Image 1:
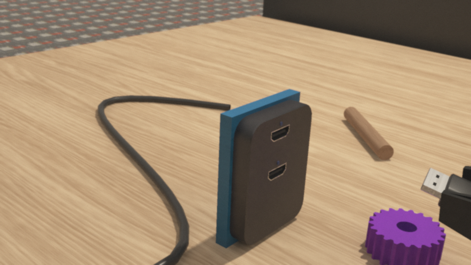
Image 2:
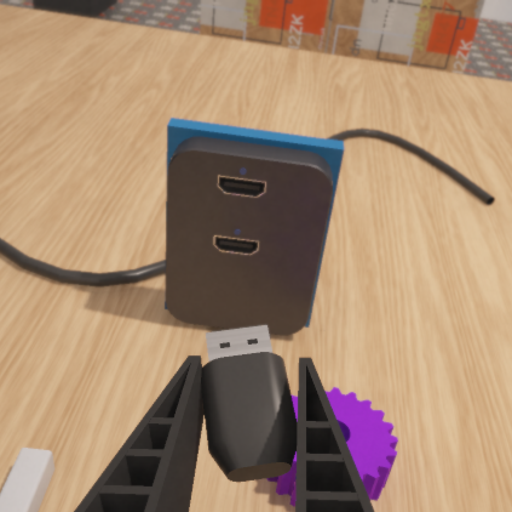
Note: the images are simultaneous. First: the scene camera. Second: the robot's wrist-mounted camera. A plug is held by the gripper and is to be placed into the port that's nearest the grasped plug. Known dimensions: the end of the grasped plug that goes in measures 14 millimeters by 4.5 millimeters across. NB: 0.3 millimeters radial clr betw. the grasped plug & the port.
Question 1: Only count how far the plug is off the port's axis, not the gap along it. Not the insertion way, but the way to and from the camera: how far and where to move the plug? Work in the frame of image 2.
0.9 mm closer to the camera

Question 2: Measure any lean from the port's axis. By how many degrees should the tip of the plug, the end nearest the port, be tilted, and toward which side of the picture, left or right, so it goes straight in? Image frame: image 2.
15° to the right

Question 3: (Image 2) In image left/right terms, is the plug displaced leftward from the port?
No

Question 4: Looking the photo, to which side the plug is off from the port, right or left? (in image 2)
Right

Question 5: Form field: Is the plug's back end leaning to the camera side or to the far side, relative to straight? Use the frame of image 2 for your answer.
The back end leans 14° to the far side.

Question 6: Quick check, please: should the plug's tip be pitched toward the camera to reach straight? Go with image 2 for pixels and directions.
No

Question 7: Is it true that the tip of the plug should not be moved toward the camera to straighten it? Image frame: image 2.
Yes

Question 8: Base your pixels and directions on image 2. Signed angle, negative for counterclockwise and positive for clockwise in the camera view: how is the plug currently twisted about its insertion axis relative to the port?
-8°

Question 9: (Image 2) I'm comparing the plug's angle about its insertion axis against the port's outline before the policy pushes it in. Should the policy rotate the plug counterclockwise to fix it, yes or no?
No.
